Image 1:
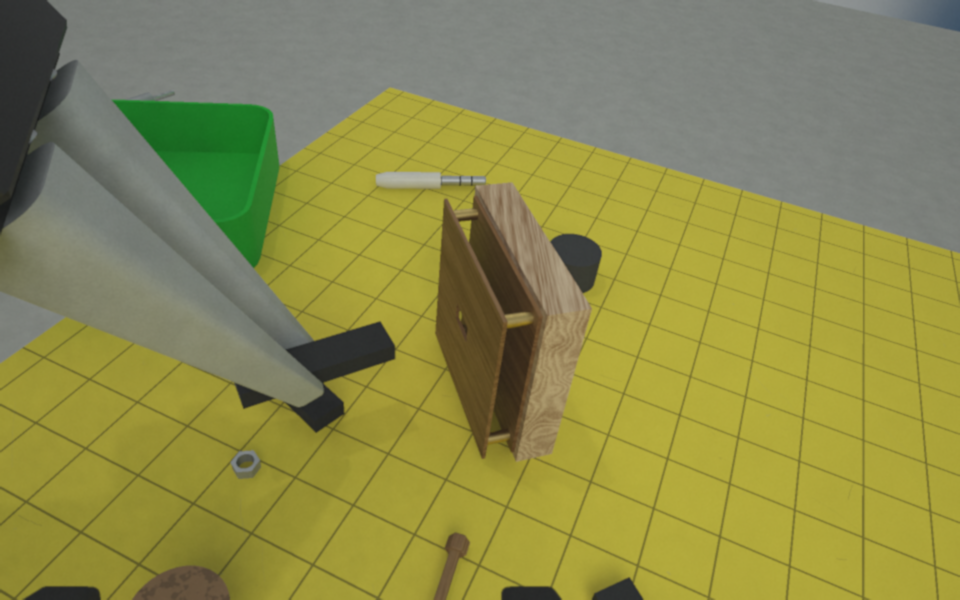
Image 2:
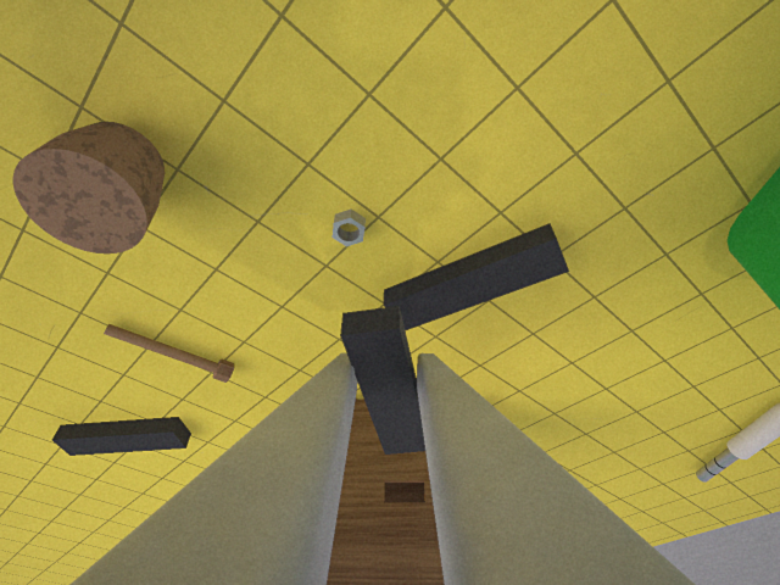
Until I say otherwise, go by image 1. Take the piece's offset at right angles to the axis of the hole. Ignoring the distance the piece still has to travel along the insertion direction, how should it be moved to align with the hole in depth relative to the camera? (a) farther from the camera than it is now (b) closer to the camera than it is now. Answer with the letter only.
b
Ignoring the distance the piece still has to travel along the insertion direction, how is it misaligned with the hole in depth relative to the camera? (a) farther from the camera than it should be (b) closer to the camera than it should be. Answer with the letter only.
a
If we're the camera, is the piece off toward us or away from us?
away from us
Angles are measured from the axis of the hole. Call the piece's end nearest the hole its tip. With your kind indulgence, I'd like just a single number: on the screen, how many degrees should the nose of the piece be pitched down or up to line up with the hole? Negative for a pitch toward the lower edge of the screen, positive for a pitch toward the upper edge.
-8.2°
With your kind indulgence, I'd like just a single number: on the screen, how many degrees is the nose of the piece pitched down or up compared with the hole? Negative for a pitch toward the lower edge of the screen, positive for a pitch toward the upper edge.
+8.2°
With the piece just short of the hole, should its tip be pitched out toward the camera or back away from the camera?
Out toward the camera
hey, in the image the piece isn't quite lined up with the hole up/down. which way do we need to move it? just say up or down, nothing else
up
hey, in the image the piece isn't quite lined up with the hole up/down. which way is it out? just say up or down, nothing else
down
